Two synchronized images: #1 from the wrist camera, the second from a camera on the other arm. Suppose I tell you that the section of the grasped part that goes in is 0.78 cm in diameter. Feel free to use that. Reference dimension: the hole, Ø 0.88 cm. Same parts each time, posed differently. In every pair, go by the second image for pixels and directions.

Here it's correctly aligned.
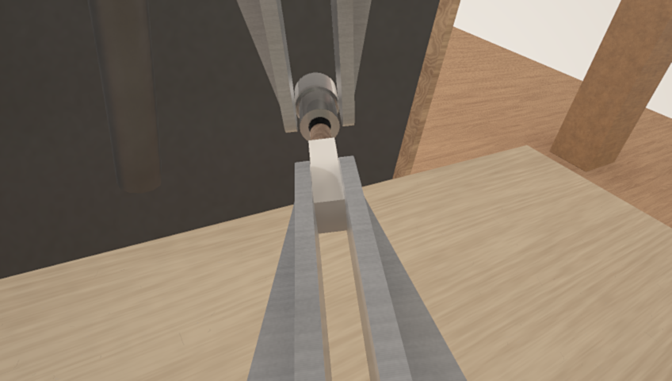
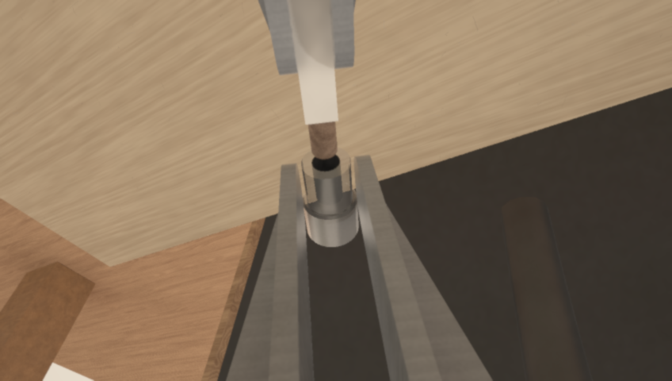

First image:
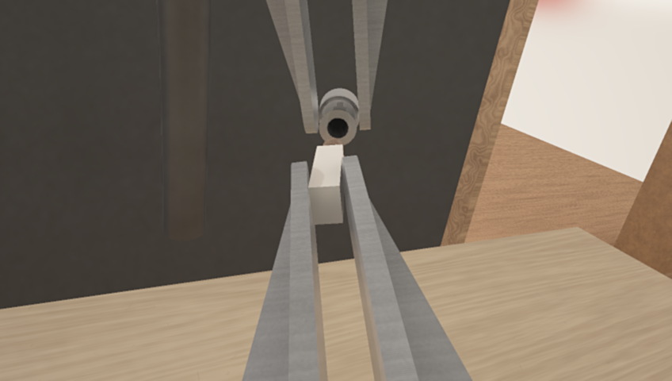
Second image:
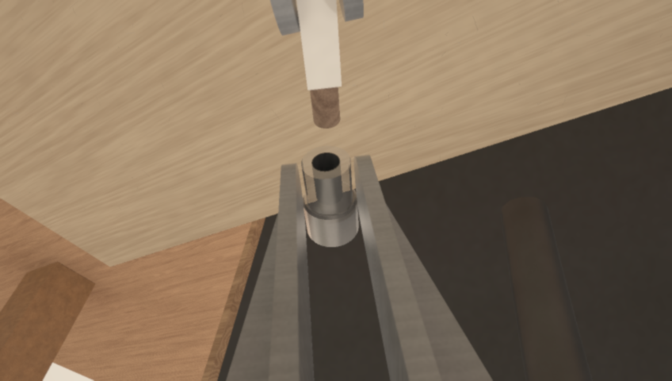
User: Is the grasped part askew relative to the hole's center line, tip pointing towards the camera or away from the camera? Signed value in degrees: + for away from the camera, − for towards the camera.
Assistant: 0
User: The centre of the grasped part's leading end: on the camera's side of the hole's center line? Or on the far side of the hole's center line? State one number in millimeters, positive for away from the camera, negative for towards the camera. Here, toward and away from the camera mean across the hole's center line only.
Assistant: 3.3
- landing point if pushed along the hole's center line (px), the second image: (330, 154)
